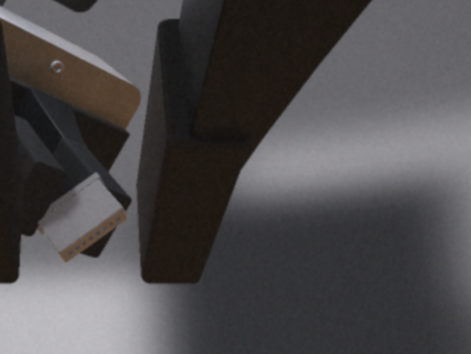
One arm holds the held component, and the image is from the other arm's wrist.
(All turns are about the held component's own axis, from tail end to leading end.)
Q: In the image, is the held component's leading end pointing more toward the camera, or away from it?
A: Toward
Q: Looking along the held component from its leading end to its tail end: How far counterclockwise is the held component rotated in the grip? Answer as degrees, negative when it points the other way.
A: -32
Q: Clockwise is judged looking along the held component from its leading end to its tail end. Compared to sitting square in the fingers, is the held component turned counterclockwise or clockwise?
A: Clockwise
